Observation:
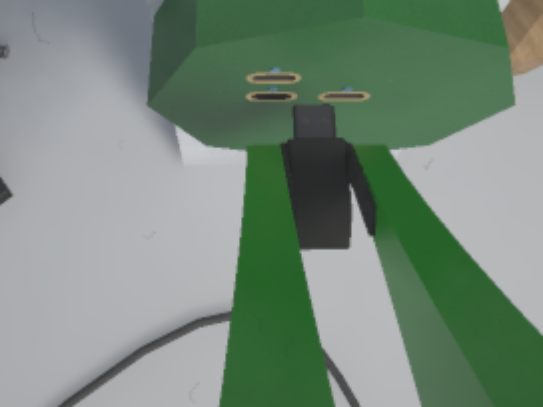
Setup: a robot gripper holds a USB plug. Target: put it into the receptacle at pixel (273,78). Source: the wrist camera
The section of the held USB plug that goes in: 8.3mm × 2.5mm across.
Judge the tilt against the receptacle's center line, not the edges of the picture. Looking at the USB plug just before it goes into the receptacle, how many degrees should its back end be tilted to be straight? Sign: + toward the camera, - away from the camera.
+4°

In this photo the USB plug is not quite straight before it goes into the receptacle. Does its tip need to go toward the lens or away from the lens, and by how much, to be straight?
Away from the lens, 4°

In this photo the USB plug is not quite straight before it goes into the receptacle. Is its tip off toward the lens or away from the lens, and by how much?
Toward the lens, 4°

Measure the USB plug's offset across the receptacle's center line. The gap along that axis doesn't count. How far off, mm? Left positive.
-7.6 mm

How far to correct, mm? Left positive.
7.6 mm

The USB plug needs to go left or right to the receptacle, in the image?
Left
